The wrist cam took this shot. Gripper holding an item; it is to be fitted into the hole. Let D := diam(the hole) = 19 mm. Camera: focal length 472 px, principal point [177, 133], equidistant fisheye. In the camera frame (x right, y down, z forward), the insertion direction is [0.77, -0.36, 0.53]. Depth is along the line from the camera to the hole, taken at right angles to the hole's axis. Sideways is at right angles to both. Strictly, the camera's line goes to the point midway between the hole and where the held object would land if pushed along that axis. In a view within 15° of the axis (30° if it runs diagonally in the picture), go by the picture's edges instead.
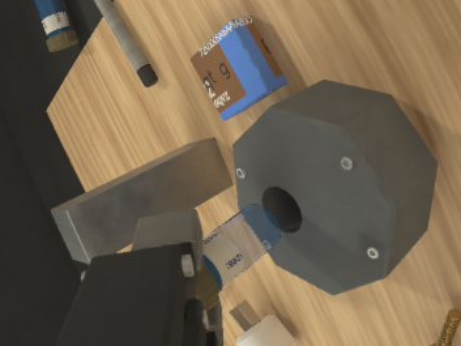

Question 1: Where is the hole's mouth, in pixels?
[281, 210]
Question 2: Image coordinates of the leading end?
[262, 223]
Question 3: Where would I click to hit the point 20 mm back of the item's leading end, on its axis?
[226, 253]
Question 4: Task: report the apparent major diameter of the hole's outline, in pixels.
52 px
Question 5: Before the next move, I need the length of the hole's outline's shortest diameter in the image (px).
33 px
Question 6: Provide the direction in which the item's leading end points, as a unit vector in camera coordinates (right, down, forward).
[0.71, -0.37, 0.60]
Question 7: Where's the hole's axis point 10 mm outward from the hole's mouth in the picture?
[262, 223]
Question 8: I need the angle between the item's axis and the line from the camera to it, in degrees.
51°
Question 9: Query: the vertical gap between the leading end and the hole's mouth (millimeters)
7 mm
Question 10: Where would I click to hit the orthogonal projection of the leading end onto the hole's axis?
[267, 219]
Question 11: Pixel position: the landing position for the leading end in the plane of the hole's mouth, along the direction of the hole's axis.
[276, 214]
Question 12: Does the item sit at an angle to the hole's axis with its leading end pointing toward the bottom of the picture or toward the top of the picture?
Up
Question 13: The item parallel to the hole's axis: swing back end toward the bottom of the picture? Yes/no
No
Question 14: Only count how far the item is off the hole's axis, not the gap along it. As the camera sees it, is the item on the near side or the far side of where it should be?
the far side
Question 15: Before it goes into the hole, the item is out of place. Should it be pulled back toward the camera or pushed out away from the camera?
Pulled back
